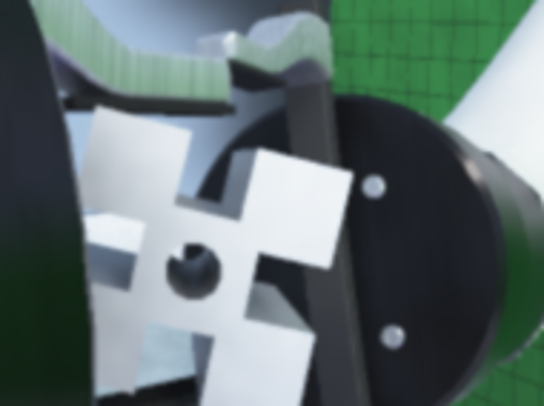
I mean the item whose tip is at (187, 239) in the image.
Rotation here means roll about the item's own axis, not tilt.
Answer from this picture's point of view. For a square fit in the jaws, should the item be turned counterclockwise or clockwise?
Counterclockwise

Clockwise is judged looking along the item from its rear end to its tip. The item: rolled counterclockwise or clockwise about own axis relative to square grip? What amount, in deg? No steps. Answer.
Clockwise, 14°

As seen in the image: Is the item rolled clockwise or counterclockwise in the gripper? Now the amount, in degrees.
Clockwise, 14°

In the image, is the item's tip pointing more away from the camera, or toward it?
Away
